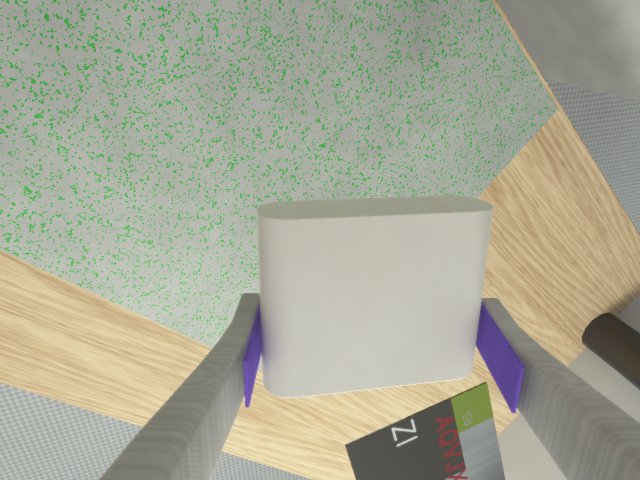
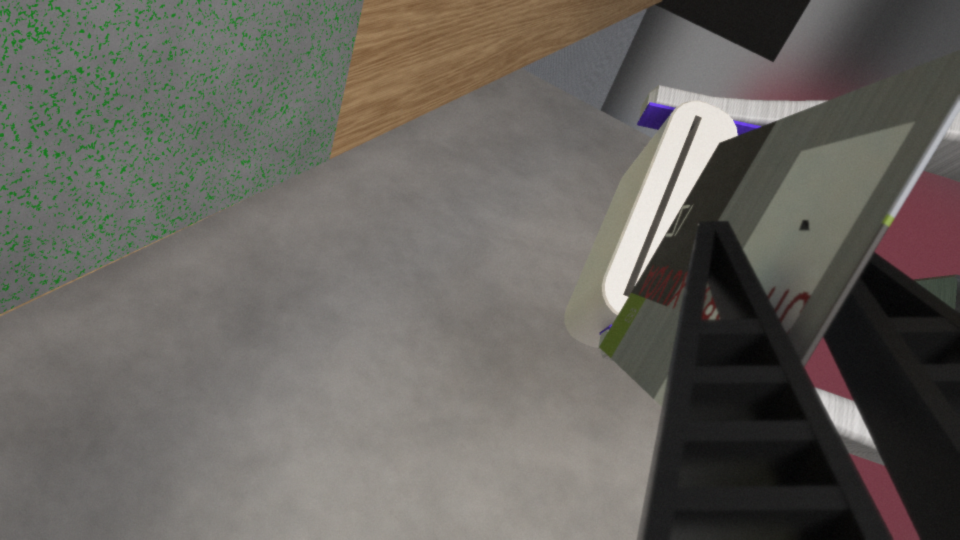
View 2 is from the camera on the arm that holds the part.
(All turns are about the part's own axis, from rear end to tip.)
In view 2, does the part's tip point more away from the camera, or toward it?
Away
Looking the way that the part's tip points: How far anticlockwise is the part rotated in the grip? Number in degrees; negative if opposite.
-30
